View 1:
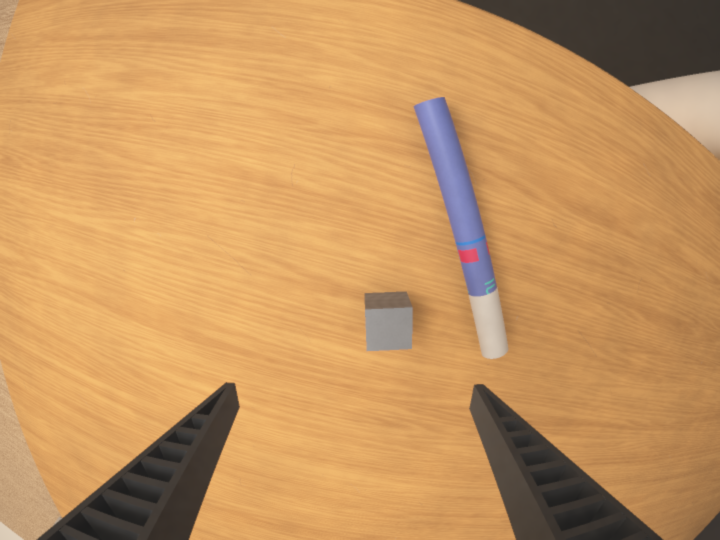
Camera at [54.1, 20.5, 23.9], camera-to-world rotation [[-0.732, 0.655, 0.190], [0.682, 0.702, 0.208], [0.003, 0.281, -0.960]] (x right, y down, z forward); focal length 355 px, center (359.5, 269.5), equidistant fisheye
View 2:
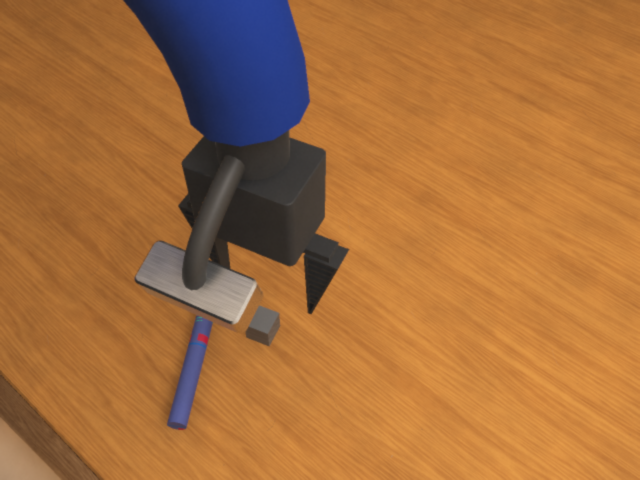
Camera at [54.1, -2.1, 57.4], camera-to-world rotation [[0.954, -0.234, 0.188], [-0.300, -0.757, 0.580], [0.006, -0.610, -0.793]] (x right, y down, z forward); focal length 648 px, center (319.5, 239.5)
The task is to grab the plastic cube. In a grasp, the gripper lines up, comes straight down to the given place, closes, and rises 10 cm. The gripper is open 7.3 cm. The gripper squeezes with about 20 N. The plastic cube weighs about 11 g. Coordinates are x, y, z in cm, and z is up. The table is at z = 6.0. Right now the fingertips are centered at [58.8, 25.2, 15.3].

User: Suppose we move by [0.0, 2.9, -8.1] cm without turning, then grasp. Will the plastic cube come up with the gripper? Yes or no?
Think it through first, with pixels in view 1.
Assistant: Open fingertips: [324, 339] and [459, 338]
Their height above the table: 1.2 cm
Way in: clear.
The fingers overlap it by 1.1 cm from their tips.
Width at the pads: 2.2 cm
Once gripped, the pads press on it head-on.
Weight: about 11 g
Center of mass: [387, 320], 1.0 cm horizontally from the middle of where it's gripped
The pads can hold that.
Answer: Yes
